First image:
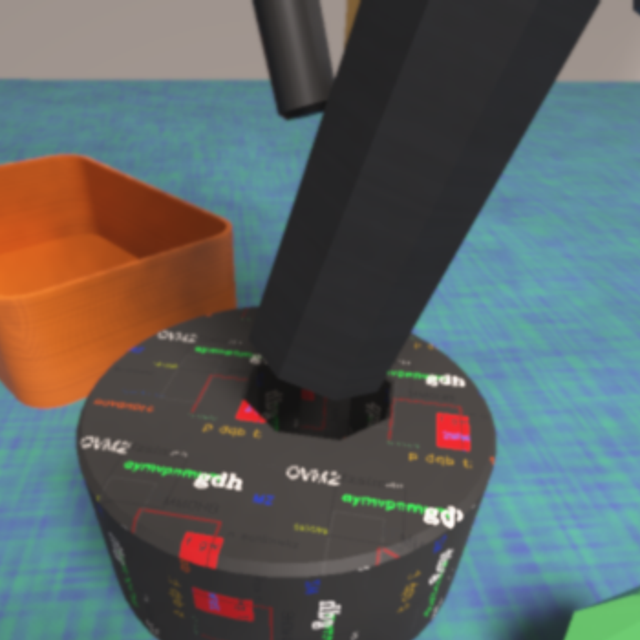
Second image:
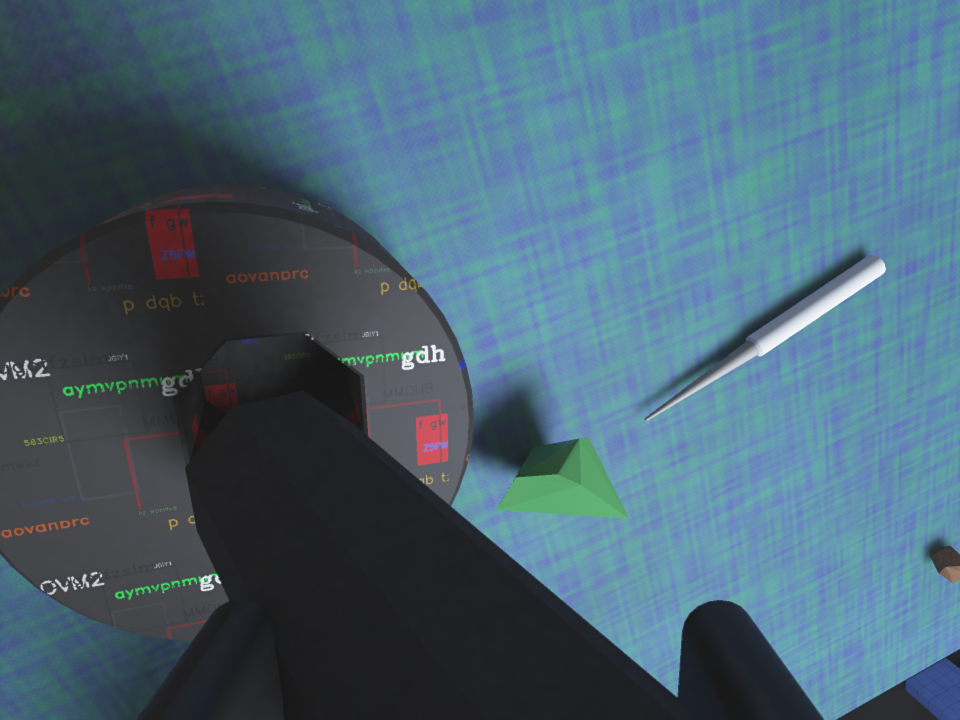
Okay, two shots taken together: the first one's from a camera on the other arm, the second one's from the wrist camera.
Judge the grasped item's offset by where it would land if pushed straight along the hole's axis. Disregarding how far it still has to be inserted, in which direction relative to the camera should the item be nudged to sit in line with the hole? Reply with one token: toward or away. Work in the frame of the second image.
toward
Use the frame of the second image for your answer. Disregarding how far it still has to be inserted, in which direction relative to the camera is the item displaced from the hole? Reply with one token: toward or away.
away
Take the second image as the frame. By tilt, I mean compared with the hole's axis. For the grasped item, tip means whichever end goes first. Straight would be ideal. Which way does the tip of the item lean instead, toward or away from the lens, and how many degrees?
Away from the lens, 2.1°
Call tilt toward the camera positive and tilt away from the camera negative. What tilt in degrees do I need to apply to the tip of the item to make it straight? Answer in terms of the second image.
+2.1°
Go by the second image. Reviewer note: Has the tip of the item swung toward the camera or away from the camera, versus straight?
The tip has swung 2.1° away from the camera.
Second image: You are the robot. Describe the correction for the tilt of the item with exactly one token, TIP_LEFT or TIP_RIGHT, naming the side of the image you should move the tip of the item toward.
TIP_RIGHT
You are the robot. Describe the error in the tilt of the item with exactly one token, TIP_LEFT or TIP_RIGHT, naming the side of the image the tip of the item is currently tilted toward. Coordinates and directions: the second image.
TIP_LEFT
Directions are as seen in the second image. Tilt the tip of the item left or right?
Right
